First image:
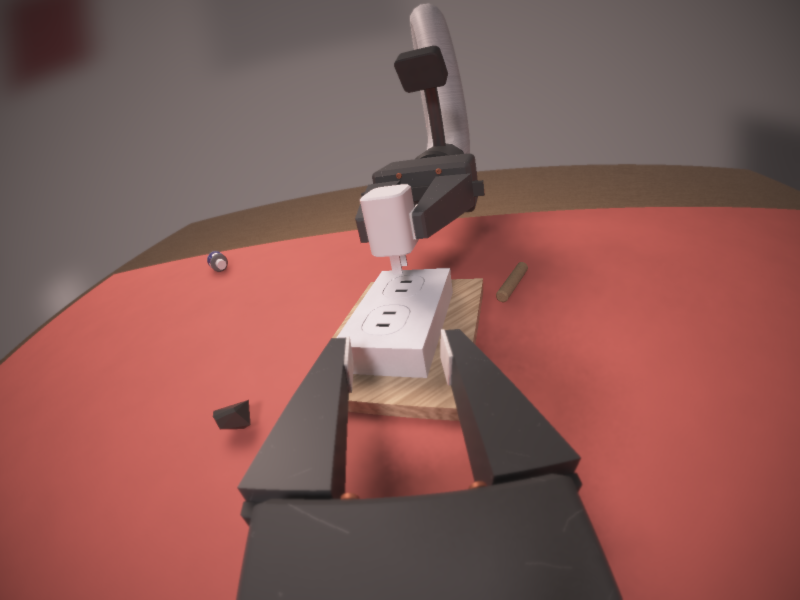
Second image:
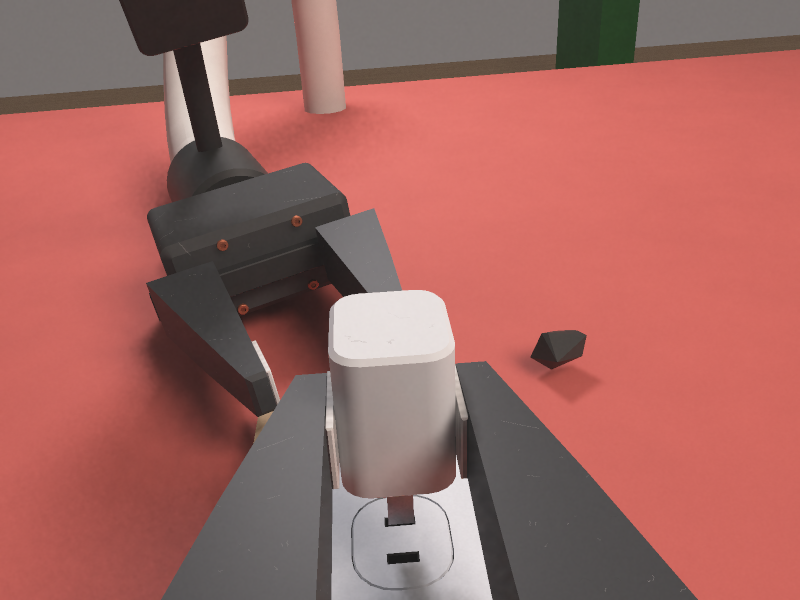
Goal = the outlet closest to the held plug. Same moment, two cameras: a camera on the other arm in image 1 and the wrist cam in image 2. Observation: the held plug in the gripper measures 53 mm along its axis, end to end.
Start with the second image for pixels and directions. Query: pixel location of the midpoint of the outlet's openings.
[401, 538]
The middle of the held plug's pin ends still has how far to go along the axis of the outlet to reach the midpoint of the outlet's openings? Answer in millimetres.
12.0 mm
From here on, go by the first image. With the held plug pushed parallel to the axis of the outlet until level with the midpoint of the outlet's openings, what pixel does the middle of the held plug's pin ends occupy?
[403, 286]
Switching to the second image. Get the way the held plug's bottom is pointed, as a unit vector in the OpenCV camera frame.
[0.04, 0.88, 0.47]
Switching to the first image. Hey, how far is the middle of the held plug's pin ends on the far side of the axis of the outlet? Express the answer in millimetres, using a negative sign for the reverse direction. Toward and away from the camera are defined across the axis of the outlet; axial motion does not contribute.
0.0
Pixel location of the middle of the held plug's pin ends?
[400, 270]
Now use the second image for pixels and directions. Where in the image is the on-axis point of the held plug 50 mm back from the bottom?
[389, 335]
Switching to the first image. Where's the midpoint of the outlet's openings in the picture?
[403, 286]
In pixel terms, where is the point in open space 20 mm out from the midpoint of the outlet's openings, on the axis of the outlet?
[398, 258]
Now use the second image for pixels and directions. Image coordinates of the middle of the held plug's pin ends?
[399, 504]
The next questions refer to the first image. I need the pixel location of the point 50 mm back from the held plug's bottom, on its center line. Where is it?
[386, 196]
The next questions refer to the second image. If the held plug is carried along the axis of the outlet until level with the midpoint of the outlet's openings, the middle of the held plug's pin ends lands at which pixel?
[401, 538]
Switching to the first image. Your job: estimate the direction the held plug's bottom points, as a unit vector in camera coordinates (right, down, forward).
[0.17, 0.86, 0.47]
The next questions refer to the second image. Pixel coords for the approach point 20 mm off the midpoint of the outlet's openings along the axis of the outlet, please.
[398, 480]
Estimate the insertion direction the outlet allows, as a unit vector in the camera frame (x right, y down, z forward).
[0.04, 0.88, 0.47]
